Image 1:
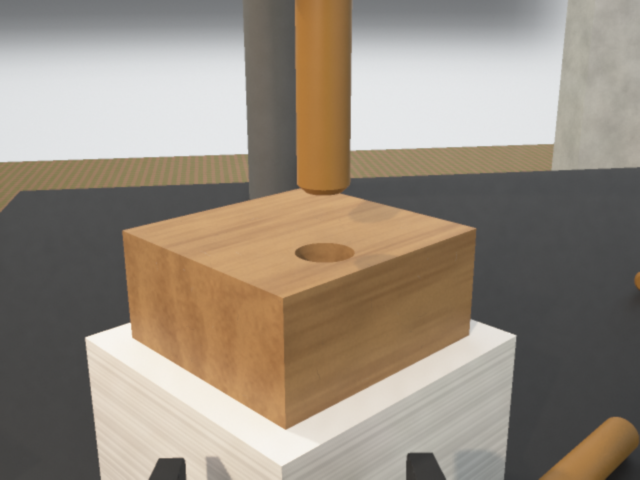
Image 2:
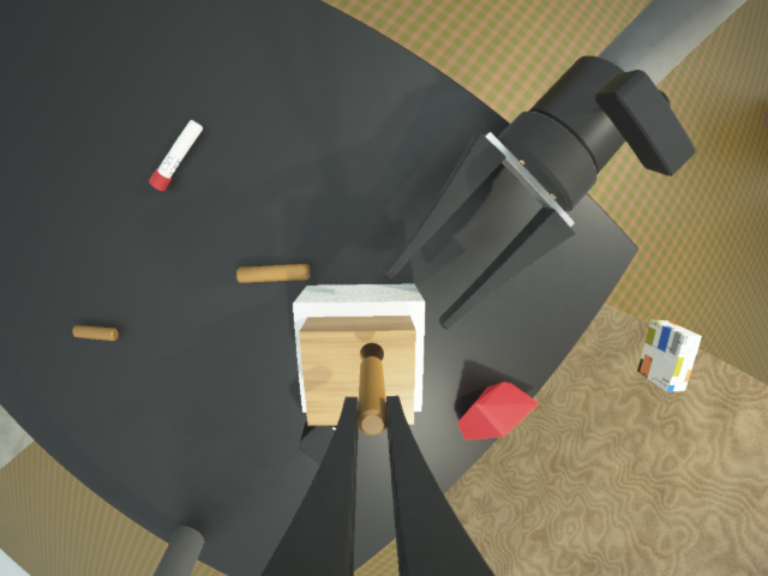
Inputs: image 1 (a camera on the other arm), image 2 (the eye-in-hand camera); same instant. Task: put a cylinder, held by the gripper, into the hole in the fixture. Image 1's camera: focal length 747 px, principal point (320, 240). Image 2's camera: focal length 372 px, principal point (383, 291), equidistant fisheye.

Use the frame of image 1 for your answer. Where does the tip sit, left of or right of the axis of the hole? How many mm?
0 mm
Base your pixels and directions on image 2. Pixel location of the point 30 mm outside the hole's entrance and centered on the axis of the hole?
(372, 373)
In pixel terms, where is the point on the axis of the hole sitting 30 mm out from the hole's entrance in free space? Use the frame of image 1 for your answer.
(324, 144)
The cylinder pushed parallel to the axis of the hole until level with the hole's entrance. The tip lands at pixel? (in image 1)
(323, 251)
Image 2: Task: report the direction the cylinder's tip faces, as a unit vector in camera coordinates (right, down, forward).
[-0.04, -0.22, 0.98]
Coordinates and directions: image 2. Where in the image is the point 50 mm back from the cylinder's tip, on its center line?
(372, 405)
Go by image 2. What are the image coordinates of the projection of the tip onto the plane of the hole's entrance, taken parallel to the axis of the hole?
(371, 355)
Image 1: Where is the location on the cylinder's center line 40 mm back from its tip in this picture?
(323, 36)
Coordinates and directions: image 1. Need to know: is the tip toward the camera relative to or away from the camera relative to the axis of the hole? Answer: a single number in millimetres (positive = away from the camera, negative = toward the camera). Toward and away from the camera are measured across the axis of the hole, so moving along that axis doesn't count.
1
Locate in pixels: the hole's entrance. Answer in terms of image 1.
(324, 252)
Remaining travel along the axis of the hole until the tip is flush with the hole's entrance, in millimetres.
17 mm
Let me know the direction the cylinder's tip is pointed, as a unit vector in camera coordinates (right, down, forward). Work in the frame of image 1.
[0.00, 0.95, 0.32]
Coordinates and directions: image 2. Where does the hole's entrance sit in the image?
(371, 354)
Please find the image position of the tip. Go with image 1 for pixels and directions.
(323, 190)
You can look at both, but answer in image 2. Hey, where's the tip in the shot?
(371, 365)
